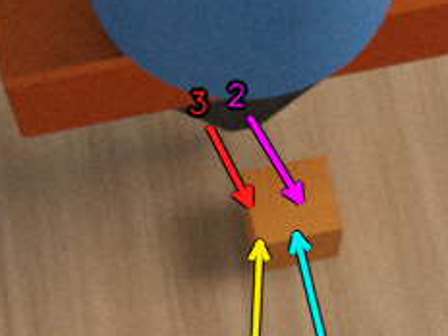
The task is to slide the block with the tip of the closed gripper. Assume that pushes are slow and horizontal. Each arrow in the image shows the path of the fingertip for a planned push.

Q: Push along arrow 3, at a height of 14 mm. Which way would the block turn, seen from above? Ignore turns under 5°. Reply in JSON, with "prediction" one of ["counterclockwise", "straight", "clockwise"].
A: {"prediction": "counterclockwise"}
